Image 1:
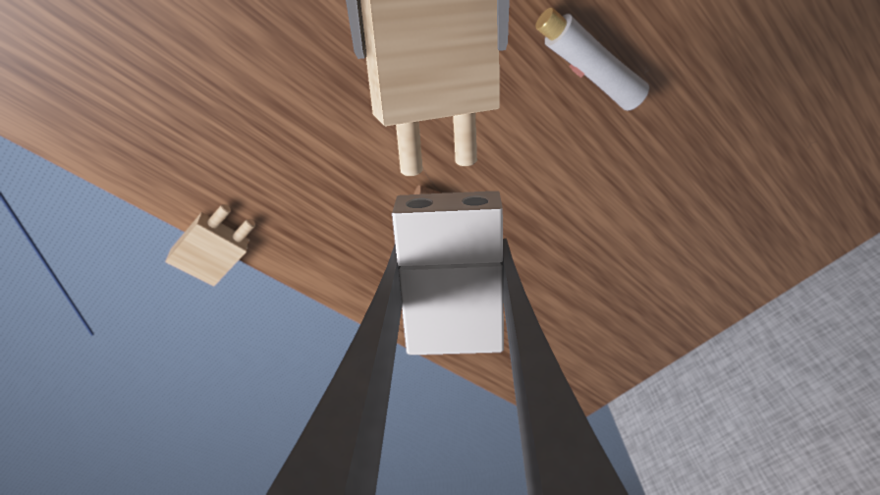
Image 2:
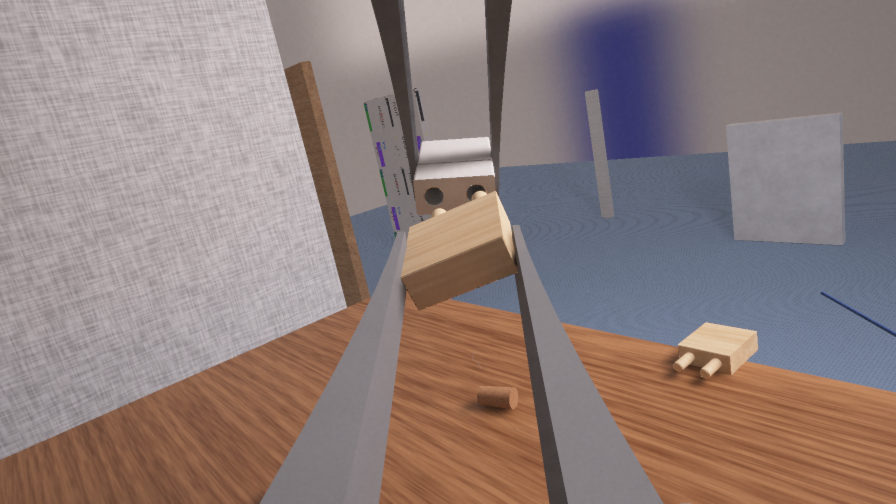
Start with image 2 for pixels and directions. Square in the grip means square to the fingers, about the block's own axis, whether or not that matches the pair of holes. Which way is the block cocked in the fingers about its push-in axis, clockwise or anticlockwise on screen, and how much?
anticlockwise, 21°

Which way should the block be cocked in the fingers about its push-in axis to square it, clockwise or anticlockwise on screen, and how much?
clockwise, 21°

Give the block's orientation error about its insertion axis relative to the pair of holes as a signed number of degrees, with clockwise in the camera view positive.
-21°

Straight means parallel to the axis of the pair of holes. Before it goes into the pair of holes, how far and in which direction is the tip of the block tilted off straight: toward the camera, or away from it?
2° away from the camera

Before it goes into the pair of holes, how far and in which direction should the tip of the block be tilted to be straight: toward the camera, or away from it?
2° toward the camera

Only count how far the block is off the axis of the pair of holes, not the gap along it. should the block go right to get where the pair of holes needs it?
no

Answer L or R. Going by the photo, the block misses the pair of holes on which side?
R

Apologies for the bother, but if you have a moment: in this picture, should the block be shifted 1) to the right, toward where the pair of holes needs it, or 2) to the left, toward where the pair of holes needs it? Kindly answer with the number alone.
2
